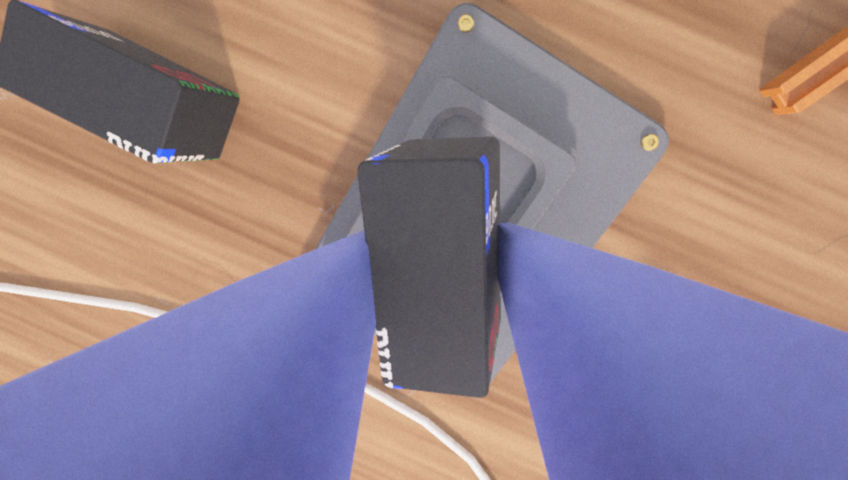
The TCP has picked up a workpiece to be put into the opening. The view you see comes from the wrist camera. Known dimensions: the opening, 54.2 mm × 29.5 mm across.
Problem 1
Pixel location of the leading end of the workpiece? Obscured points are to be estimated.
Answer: [454, 237]
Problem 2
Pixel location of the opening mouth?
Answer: [442, 224]
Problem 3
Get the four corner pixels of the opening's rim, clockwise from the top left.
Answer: [450, 106], [546, 167], [435, 329], [348, 275]
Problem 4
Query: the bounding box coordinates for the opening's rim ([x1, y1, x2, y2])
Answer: [348, 106, 546, 329]
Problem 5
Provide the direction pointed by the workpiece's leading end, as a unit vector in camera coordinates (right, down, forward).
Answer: [0.25, -0.34, 0.91]
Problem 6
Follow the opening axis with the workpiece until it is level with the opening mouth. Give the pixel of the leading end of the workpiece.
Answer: [456, 225]
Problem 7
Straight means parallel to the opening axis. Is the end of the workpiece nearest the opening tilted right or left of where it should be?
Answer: right
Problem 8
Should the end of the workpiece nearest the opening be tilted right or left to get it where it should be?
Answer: left
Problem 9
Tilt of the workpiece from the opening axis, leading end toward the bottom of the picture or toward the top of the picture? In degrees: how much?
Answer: up, 8 degrees
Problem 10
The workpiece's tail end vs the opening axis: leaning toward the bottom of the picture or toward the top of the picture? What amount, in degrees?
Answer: down, 8 degrees
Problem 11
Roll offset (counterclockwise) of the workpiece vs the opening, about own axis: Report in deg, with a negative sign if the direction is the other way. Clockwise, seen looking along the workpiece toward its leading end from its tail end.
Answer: 34
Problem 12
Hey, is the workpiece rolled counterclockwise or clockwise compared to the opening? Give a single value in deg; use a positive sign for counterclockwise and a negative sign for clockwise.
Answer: 34
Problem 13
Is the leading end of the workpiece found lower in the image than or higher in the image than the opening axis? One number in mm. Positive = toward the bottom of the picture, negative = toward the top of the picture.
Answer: 0.4
